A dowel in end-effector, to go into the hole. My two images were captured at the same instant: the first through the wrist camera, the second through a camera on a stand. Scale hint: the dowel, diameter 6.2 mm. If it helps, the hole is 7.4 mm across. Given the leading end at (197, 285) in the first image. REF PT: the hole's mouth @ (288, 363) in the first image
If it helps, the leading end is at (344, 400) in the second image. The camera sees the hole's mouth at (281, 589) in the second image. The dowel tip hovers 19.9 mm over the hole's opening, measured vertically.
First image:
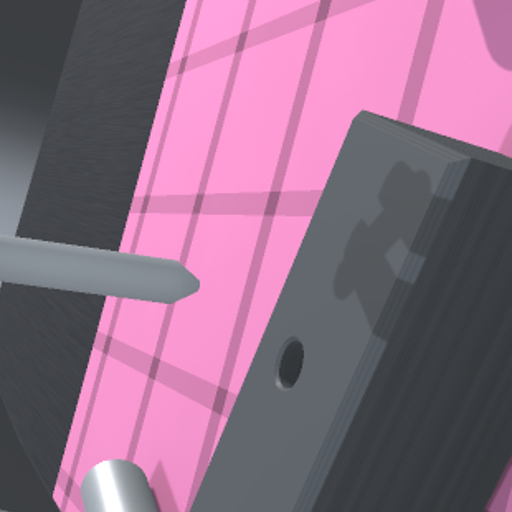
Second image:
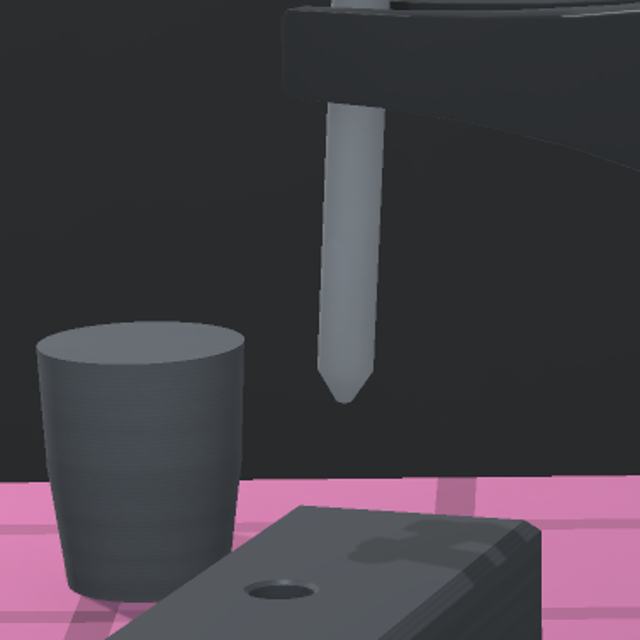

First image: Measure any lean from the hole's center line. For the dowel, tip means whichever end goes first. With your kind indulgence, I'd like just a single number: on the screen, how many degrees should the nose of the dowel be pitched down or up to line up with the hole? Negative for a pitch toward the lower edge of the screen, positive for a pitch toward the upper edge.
-7°
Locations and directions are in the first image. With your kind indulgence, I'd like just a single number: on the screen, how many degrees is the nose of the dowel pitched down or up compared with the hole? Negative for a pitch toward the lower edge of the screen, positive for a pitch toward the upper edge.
+7°
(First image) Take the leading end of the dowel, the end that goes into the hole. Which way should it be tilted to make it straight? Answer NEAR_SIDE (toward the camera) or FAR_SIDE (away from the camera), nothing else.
NEAR_SIDE
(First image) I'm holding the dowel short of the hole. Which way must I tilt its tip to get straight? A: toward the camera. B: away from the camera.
A
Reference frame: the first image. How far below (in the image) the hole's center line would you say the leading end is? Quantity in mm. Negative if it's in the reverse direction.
-7.4
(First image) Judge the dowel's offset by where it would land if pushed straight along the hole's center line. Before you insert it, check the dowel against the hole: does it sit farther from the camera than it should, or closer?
Closer
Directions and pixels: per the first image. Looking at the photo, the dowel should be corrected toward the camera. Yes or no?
No
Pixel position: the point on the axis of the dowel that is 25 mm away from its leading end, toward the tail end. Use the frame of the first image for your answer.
(27, 261)
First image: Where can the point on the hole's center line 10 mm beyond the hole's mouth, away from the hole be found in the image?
(227, 347)
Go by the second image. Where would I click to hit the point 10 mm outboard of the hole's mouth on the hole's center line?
(279, 502)
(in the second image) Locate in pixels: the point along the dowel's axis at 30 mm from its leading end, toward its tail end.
(354, 141)
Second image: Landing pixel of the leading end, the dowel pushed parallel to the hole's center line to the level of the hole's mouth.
(347, 571)
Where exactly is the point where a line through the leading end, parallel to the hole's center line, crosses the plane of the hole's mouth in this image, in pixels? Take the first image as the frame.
(324, 320)
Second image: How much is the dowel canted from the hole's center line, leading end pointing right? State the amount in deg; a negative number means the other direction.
-3
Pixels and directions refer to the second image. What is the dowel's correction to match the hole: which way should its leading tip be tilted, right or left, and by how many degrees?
Right, 3 degrees
